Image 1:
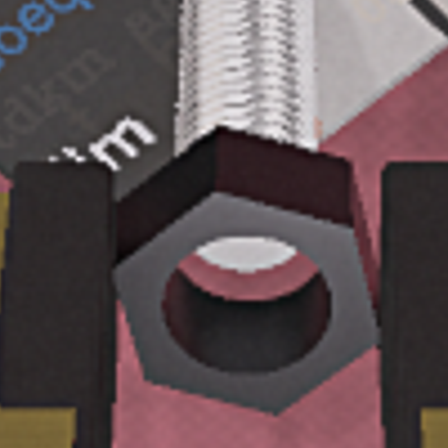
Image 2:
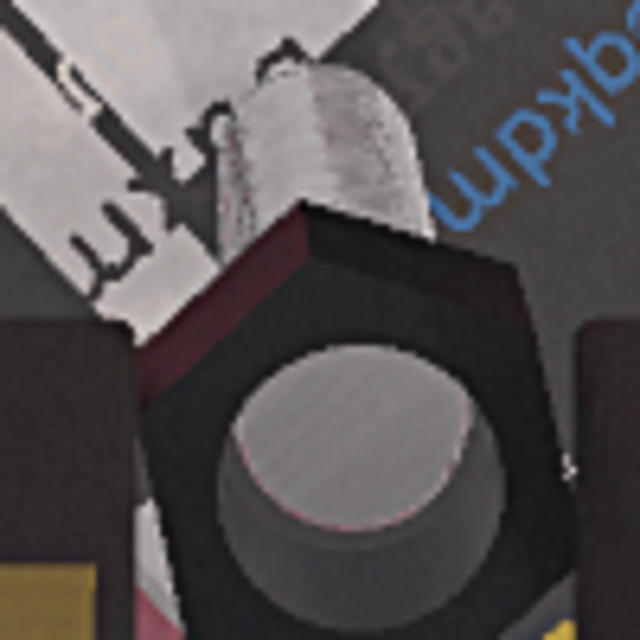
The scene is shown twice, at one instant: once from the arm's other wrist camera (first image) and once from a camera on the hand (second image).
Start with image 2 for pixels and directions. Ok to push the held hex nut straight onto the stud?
Yes. It's lined up and straight, so slide it straight on.

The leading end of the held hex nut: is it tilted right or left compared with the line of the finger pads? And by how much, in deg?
left, 1°
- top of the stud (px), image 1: (246, 215)
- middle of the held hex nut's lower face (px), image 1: (248, 233)
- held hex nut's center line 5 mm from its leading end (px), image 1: (247, 286)
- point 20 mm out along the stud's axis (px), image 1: (243, 443)
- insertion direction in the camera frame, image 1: [0.01, -0.58, 0.82]
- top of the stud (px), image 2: (352, 416)
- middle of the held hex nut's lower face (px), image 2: (348, 415)
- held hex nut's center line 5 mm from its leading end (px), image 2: (357, 468)
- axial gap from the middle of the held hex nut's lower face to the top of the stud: 1.1 mm
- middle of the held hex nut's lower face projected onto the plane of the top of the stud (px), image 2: (347, 404)
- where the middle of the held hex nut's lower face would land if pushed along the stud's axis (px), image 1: (249, 222)
